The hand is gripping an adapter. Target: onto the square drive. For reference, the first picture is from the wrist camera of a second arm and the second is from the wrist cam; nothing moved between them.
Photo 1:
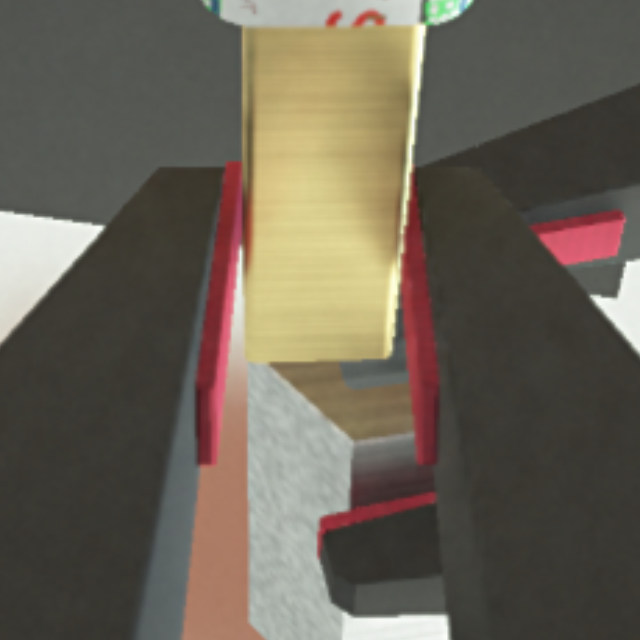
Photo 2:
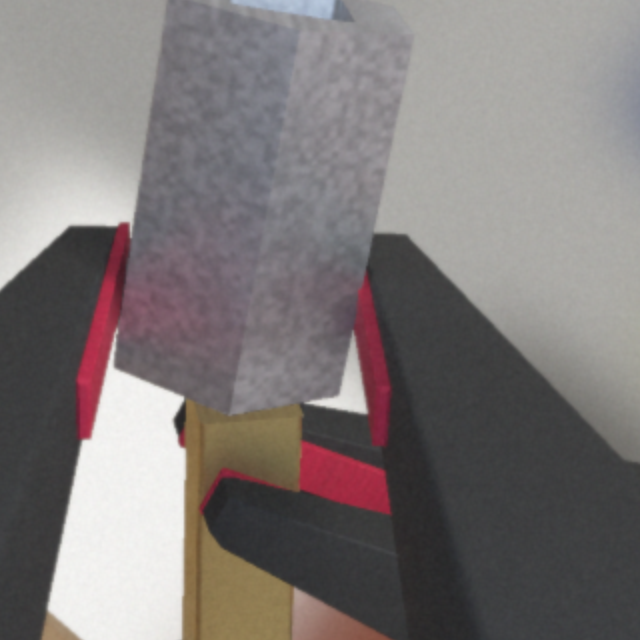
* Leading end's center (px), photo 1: (400, 329)
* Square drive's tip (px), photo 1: (315, 300)
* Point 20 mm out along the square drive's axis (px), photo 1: (309, 425)
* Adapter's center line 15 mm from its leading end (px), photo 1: (393, 435)
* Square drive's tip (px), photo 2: (243, 394)
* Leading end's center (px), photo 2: (224, 353)
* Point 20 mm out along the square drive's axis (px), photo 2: (247, 245)
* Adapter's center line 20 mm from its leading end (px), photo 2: (254, 191)
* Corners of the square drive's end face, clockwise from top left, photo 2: (185, 373), (282, 366), (304, 416), (199, 424)
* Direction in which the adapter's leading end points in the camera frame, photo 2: [-0.17, 0.95, 0.27]
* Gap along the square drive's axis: 10.3 mm
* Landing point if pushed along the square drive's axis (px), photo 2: (222, 432)
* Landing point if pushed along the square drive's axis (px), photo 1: (408, 261)

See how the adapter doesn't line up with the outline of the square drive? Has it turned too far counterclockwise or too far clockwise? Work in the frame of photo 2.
clockwise

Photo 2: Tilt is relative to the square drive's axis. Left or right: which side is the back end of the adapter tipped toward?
Right

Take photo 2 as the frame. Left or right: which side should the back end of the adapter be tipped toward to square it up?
Left

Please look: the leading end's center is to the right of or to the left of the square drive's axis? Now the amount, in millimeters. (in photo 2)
Left, 2.3 mm

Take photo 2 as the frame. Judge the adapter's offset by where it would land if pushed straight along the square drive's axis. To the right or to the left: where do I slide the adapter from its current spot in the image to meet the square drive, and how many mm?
To the right, 2.3 mm

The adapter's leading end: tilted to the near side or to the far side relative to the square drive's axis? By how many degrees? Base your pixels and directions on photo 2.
Near side, 1°

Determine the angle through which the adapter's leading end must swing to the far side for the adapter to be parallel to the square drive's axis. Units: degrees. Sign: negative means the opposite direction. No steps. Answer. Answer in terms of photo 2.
1

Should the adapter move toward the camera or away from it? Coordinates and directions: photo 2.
away

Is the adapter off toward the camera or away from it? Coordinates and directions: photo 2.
toward
